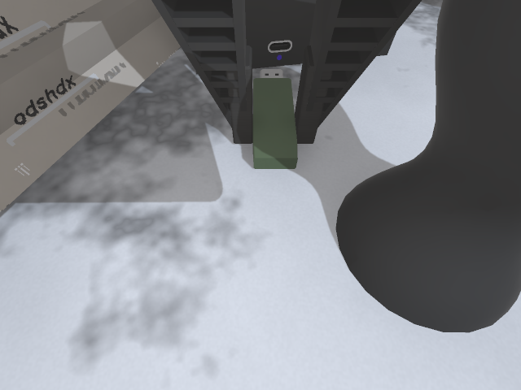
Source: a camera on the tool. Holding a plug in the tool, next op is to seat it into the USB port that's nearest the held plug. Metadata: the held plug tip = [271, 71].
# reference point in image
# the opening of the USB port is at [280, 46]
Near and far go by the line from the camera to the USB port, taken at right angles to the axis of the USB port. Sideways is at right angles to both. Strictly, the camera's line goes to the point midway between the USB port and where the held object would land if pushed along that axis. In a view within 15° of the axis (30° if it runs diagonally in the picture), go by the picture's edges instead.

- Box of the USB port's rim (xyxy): [269, 41, 290, 50]
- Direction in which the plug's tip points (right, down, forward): [0.00, -0.87, 0.50]
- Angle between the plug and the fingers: 90.0 deg
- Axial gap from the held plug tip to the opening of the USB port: 15.2 mm
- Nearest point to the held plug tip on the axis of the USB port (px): [291, 66]
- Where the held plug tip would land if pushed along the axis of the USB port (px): [261, 51]
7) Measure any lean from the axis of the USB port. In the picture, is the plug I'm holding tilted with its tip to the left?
No
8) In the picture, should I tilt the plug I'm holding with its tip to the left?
Yes
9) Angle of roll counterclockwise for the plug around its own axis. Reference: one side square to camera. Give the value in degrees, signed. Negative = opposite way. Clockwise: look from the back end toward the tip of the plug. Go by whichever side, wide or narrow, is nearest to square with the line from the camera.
-4.8
